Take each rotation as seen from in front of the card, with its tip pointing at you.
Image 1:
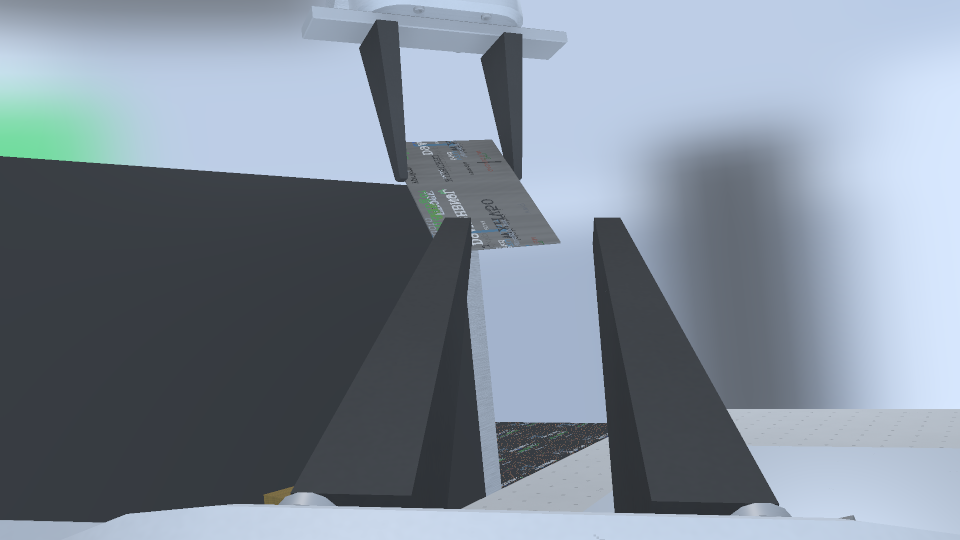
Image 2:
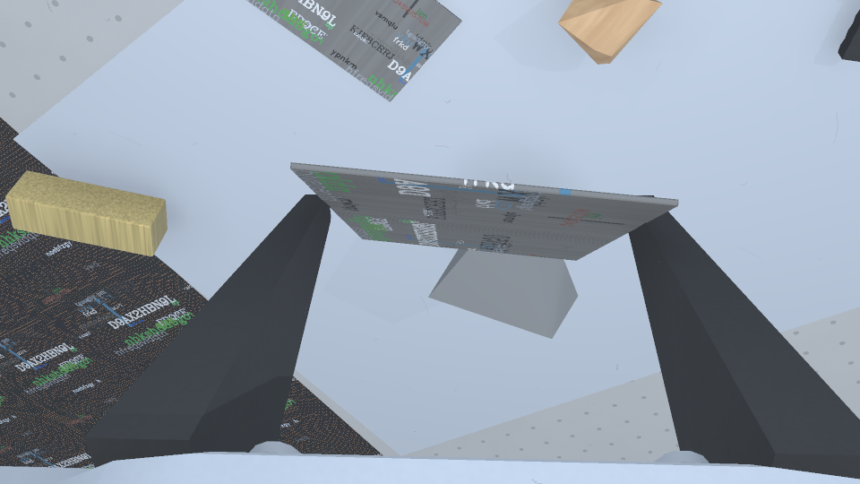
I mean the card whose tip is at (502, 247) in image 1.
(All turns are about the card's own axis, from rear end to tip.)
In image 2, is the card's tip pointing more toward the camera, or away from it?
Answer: Away
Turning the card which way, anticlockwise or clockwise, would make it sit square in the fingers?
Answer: Clockwise
